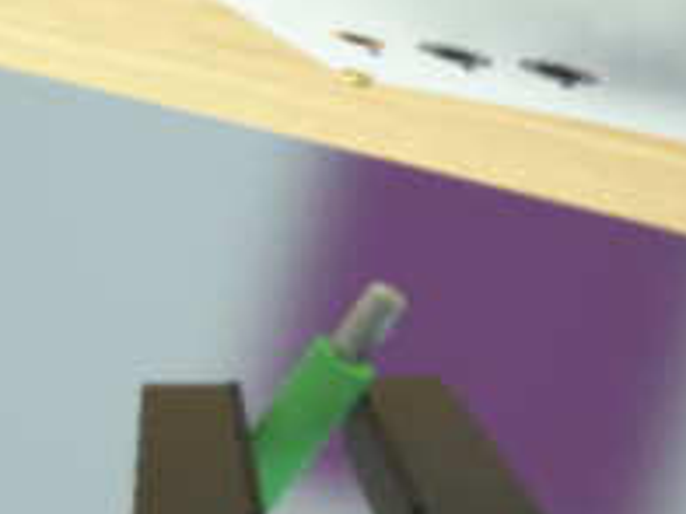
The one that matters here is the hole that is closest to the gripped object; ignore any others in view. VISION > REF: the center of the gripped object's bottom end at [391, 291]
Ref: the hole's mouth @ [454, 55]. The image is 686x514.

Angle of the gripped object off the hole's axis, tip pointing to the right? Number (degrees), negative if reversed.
19
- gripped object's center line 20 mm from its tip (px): [308, 407]
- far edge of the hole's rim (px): [453, 59]
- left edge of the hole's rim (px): [433, 49]
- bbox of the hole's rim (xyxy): [433, 47, 476, 62]
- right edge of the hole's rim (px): [476, 60]
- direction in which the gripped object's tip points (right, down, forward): [0.52, -0.83, -0.19]
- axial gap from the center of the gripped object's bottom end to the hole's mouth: 32.6 mm
